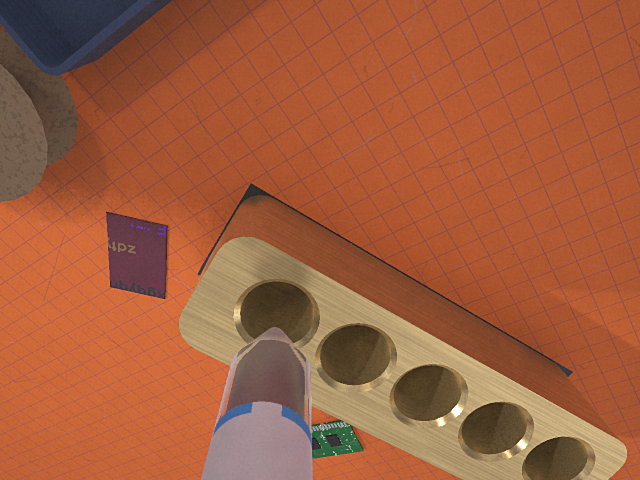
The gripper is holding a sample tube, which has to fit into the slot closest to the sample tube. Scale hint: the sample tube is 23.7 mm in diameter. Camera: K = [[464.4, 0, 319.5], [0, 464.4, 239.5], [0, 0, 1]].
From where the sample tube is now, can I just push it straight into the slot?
Yes. It's lined up and straight, so guide it straight in.
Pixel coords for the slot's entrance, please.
x=276, y=317
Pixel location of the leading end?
x=274, y=334
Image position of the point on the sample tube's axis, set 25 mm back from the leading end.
x=269, y=382
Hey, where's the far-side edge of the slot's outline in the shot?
x=273, y=349
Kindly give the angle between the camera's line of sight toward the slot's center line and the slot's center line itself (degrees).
30
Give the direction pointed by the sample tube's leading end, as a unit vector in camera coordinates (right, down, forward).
[-0.03, -0.35, 0.94]
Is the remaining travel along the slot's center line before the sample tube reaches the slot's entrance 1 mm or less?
no
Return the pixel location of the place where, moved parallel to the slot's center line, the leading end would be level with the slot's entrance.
x=276, y=317
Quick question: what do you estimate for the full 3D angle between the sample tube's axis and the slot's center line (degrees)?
0
